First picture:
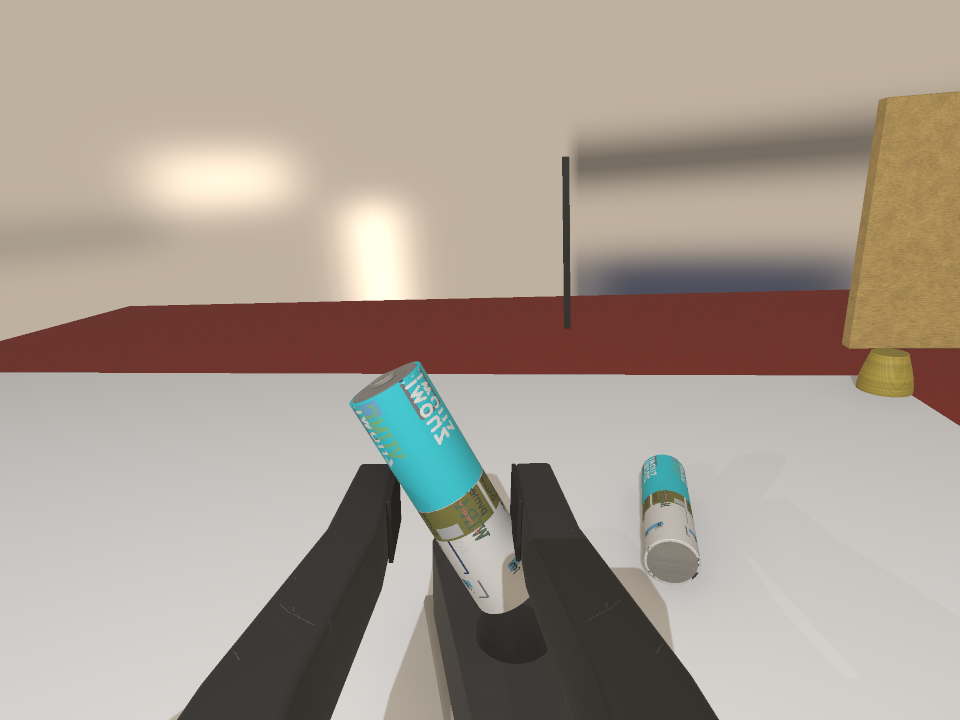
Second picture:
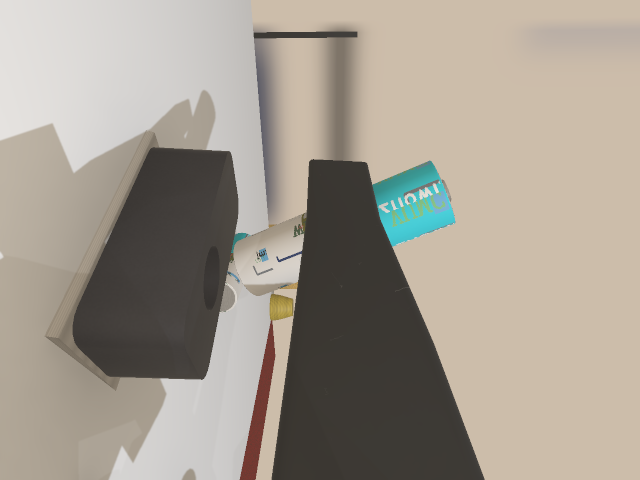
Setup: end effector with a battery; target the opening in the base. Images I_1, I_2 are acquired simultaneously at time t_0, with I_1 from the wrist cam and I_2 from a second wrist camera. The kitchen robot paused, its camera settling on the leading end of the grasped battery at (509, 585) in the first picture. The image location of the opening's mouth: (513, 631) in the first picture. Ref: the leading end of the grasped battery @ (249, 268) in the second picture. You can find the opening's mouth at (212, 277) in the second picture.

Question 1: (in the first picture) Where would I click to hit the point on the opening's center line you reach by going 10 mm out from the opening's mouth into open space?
(514, 602)
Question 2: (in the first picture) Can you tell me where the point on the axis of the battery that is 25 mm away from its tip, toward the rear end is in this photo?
(467, 517)
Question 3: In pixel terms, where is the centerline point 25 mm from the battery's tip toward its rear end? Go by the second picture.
(312, 243)
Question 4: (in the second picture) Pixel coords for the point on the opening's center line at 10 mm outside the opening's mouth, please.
(241, 278)
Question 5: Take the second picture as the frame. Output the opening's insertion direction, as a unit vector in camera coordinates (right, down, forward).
[-1.00, -0.04, -0.04]
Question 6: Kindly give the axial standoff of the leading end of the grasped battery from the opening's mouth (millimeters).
12.4
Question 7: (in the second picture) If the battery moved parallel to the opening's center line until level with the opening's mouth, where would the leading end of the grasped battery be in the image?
(214, 266)
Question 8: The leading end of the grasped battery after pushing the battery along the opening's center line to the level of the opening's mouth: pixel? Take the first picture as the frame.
(508, 620)
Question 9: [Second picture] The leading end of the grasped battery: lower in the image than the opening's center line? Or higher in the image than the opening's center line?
higher
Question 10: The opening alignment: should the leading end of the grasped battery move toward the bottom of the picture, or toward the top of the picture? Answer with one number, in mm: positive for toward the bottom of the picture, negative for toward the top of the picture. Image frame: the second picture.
+3.8
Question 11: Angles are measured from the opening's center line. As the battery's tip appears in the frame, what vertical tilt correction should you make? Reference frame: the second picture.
Tip tilted up
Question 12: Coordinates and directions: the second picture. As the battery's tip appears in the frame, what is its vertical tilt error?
Tip tilted down
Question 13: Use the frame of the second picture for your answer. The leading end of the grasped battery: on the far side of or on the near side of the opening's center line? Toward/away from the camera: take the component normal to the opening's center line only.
far side
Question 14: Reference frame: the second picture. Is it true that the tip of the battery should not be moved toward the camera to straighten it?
No
